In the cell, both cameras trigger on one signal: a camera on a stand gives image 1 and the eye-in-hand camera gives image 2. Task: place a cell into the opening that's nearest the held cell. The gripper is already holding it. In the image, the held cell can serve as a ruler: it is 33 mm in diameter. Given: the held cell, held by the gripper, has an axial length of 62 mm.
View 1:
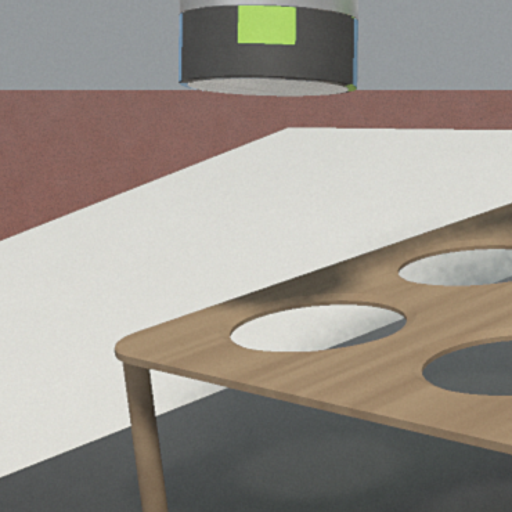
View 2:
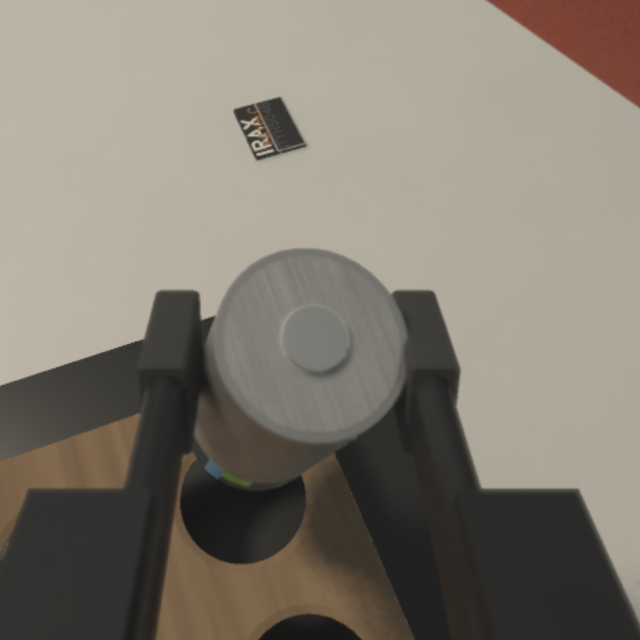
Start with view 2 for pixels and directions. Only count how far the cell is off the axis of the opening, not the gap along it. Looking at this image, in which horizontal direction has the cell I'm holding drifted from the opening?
To the right.

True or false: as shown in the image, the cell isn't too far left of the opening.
True

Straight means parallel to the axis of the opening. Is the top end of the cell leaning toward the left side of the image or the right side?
Right side

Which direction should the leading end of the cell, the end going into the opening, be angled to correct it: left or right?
right

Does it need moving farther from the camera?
No.

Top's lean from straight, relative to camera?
13° toward the camera.

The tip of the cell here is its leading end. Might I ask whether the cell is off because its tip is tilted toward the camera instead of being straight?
No
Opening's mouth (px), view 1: [318, 320]
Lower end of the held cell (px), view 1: [268, 87]
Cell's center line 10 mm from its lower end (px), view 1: [269, 33]
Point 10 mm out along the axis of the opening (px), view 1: [313, 270]
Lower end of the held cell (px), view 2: [255, 415]
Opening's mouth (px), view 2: [243, 495]
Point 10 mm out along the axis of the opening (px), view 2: [241, 483]
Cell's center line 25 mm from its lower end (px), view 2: [274, 390]
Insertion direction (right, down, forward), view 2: [0.00, 0.62, 0.79]
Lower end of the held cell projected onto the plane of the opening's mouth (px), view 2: [258, 482]
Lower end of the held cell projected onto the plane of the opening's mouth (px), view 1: [291, 319]

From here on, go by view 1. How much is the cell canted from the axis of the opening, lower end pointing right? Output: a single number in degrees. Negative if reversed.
-6

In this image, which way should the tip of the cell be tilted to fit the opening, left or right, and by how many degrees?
Right, 6 degrees
